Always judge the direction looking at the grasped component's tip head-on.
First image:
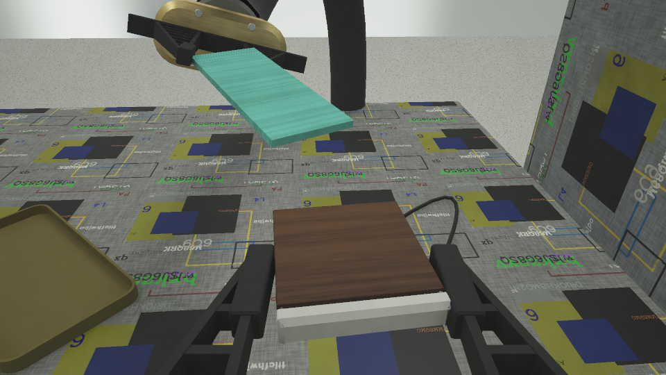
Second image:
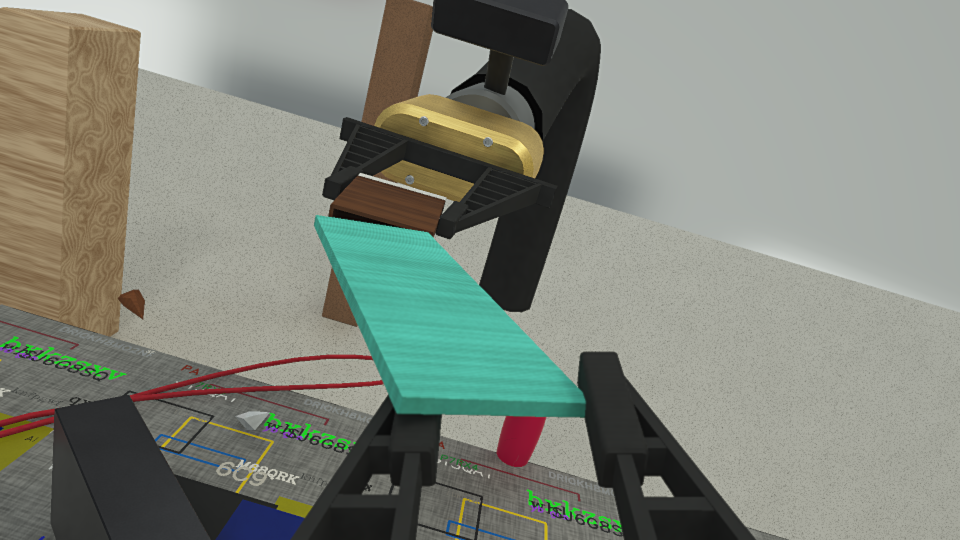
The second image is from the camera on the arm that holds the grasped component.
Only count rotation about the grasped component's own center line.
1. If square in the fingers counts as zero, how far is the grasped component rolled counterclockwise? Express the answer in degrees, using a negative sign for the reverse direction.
+15.6
